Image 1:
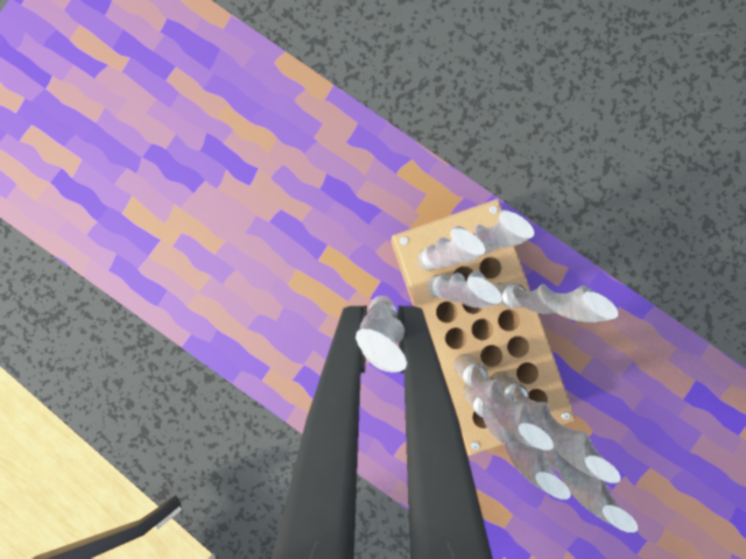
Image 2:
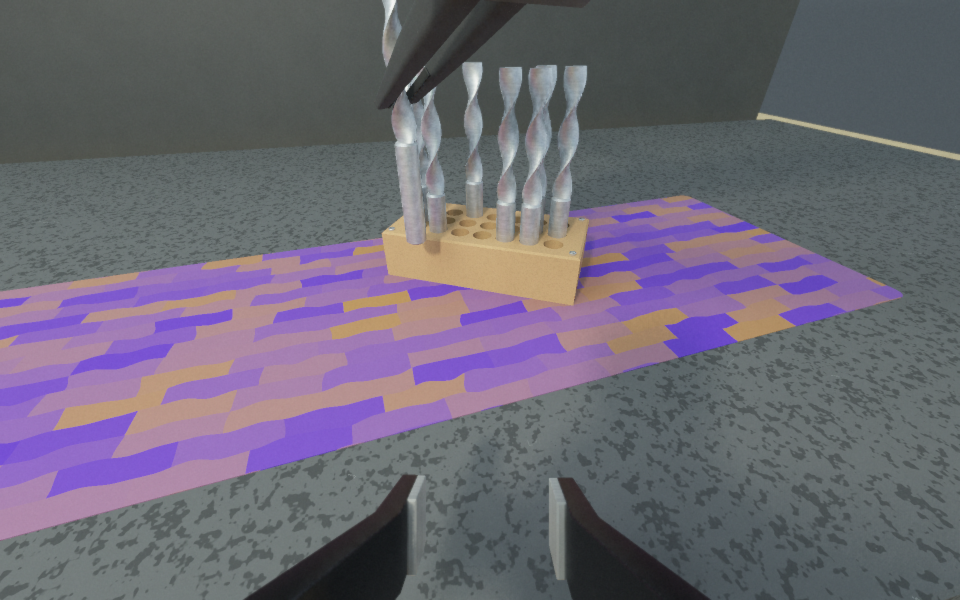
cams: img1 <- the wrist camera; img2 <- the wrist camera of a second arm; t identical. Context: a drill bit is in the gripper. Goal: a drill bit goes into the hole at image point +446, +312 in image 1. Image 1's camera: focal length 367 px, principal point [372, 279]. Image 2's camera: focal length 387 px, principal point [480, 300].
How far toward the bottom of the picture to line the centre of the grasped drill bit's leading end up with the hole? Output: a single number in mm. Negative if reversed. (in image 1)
4

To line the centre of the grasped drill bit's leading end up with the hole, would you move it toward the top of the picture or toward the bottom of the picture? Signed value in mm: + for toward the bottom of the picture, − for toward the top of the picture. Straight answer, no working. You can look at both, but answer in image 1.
4

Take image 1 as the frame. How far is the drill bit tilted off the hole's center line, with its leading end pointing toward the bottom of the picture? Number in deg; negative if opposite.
0

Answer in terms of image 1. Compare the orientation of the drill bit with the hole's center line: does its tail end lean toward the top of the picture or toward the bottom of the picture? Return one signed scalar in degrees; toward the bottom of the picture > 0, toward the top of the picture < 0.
0
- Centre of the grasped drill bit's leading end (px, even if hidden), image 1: [382, 306]
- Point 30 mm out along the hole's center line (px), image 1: [456, 317]
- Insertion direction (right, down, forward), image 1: [0.03, 0.00, 1.00]
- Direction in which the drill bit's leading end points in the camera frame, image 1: [0.03, 0.00, 1.00]
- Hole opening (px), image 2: [460, 232]
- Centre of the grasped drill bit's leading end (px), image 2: [416, 241]
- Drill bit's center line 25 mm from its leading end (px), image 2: [412, 203]
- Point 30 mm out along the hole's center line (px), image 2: [458, 190]
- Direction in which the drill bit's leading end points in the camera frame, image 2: [0.01, 0.82, 0.57]
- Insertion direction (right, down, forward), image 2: [0.01, 0.82, 0.57]
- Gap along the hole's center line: 7 mm
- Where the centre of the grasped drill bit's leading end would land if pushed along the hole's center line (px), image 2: [417, 251]
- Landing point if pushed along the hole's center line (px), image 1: [382, 305]
